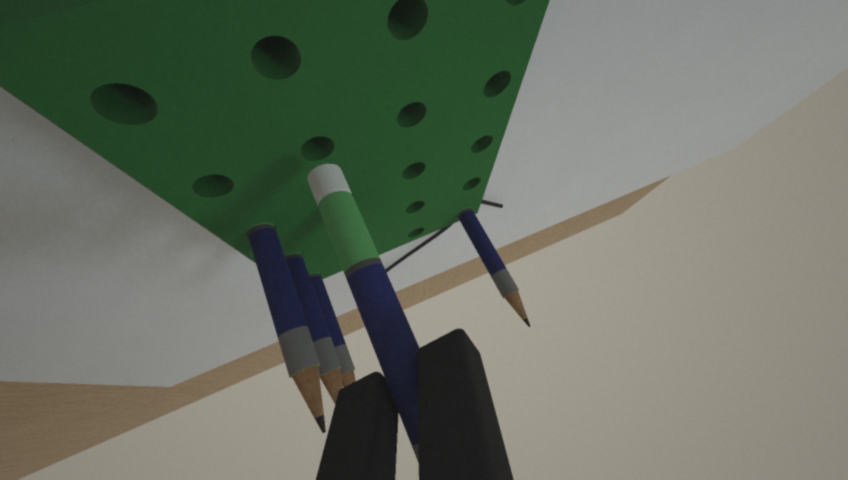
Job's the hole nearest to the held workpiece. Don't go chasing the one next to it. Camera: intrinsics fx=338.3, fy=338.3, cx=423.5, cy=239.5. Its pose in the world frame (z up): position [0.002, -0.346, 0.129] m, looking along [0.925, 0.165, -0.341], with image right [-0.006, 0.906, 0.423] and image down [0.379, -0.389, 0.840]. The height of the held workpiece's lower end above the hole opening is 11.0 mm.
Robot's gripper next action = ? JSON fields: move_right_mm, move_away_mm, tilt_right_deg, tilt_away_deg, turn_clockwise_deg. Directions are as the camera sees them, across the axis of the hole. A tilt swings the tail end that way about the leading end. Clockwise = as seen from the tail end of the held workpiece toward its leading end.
{"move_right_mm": 1.1, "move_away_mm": 2.8, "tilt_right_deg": 0, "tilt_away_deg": 0, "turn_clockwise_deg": 0}

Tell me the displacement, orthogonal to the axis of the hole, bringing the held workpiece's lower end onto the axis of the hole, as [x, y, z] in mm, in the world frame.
[2.8, 1.0, 0.0]

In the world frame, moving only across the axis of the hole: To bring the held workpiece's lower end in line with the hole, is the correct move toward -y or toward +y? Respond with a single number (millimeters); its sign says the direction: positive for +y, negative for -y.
1.0

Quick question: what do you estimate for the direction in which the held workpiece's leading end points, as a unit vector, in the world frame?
[0.00, 0.00, -1.00]

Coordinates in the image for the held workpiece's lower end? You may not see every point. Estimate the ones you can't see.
(323,172)

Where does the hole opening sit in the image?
(317,149)

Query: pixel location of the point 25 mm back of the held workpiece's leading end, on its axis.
(354,247)

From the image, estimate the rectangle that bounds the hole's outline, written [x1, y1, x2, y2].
[300, 136, 334, 160]

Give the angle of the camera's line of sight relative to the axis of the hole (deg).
50

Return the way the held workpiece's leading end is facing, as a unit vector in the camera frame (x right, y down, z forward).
[-0.42, -0.84, 0.34]

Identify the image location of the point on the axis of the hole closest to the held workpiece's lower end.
(329,177)

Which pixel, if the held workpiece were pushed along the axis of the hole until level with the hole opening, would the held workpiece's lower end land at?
(311,144)
